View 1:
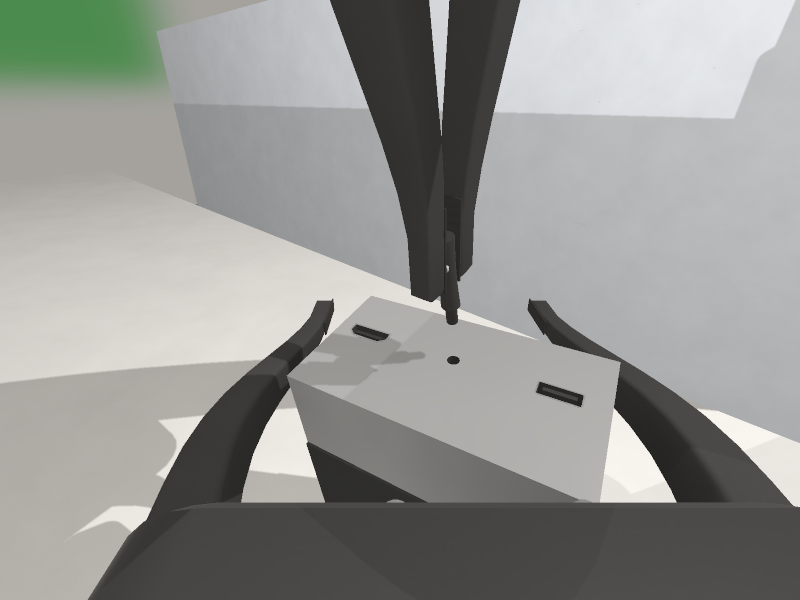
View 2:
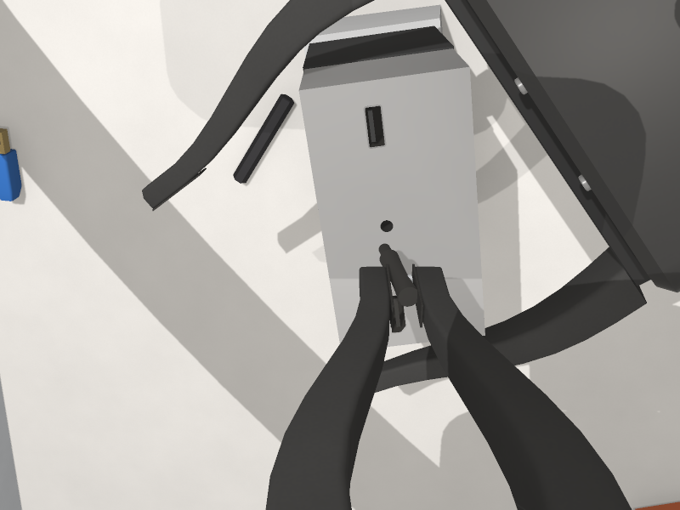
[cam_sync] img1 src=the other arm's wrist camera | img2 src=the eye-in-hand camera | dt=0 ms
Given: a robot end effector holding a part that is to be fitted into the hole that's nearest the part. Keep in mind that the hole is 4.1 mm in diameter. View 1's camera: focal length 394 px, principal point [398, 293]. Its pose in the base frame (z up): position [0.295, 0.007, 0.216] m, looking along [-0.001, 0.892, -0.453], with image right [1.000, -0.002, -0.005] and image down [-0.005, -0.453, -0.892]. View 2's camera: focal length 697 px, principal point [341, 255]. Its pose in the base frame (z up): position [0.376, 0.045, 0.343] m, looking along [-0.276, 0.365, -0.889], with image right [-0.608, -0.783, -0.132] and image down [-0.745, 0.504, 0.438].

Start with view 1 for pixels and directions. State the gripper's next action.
Swing the part's back end 4.5° right and 7.7° to the far side, pivoting on its leading end. Move the part 2 mm to the near side. Then guide it straight in.
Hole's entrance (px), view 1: [453, 360]
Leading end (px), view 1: [452, 321]
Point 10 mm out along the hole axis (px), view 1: [453, 336]
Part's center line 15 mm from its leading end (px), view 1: [448, 283]
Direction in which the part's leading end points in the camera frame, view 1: [0.16, 0.75, 0.64]
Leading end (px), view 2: [384, 248]
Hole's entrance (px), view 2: [386, 226]
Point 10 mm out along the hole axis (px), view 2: [388, 238]
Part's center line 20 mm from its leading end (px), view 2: [399, 278]
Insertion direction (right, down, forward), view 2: [0.00, -0.43, 0.90]
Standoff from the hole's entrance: 14 mm
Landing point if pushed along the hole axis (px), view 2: [381, 230]
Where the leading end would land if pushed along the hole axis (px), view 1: [452, 355]
